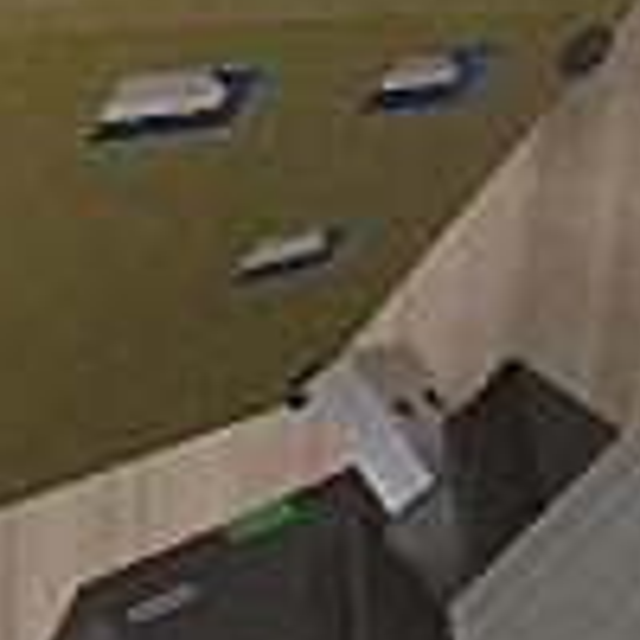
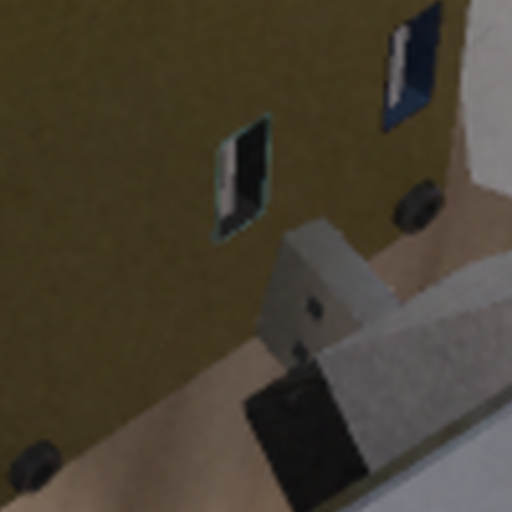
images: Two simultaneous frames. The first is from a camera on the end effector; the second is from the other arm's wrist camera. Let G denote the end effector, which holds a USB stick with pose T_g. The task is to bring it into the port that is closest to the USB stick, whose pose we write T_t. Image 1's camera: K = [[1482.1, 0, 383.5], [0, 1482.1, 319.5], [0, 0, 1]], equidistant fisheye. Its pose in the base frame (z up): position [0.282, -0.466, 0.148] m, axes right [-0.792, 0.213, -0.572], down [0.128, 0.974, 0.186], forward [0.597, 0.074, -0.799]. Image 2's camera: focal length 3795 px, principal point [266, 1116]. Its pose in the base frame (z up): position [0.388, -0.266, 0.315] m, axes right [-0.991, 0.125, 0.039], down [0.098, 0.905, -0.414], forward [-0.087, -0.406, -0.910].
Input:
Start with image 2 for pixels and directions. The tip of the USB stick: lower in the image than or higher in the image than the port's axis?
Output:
Lower

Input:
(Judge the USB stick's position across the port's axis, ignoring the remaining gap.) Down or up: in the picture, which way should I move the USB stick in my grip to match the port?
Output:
up

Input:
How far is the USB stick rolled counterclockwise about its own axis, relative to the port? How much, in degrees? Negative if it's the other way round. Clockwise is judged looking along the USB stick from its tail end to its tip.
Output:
-12

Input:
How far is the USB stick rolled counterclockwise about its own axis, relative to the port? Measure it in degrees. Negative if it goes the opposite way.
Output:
-12

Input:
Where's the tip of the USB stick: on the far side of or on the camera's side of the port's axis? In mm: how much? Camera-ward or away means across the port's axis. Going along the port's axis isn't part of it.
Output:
Camera's side, 0.5 mm

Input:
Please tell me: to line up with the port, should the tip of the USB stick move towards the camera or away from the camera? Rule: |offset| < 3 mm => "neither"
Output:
neither
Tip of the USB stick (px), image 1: [356, 363]
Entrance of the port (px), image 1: [296, 253]
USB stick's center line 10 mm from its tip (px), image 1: [432, 466]
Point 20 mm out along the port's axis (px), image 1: [458, 451]
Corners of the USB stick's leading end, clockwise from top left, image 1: [298, 388], [339, 351], [409, 339], [370, 373]
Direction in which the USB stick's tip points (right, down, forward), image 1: [-0.58, -0.78, 0.23]
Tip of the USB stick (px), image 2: [287, 274]
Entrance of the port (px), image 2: [242, 179]
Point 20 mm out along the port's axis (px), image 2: [400, 334]
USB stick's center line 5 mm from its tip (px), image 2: [323, 315]
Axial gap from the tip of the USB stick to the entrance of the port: 9.1 mm
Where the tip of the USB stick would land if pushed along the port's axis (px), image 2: [215, 204]
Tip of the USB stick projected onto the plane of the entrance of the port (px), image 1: [285, 275]
